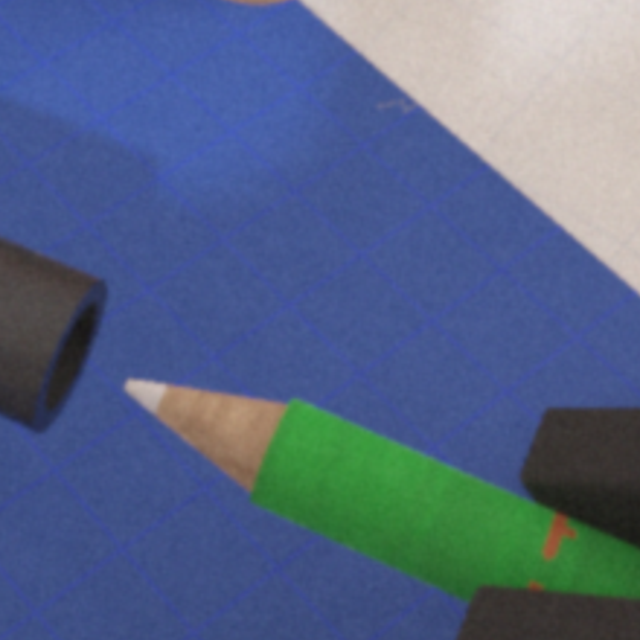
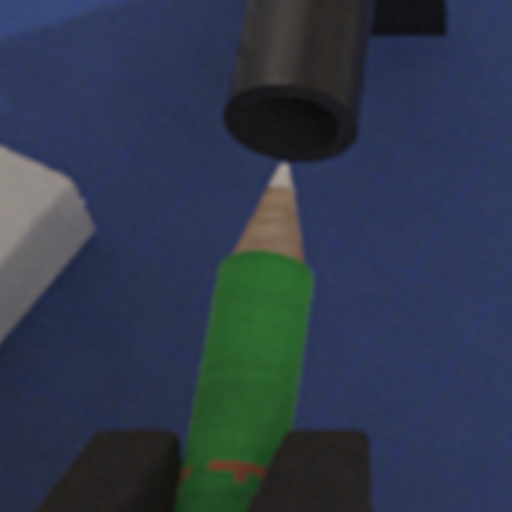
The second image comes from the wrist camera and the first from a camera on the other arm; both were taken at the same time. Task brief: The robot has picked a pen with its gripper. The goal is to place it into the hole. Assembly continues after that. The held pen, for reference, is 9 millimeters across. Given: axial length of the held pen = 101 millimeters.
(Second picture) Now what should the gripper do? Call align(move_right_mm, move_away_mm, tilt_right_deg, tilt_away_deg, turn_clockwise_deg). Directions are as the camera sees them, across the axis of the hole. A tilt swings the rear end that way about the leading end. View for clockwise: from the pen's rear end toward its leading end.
align(0.1, -0.3, 0, 0, 0)
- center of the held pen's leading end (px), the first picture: (127, 384)
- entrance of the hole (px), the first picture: (71, 356)
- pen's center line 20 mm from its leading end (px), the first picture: (358, 488)
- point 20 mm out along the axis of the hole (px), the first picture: (299, 457)
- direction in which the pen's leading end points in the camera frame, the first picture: [-0.88, -0.36, 0.30]
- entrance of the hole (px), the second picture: (291, 124)
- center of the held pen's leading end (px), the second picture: (284, 166)
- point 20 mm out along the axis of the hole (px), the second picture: (265, 292)
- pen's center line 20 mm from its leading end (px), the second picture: (255, 341)
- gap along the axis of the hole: 5.1 mm
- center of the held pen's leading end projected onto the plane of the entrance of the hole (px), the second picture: (290, 126)
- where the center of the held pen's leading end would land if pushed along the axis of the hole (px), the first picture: (70, 359)

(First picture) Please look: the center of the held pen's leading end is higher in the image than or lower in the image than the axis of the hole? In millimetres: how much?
lower, 0.3 mm
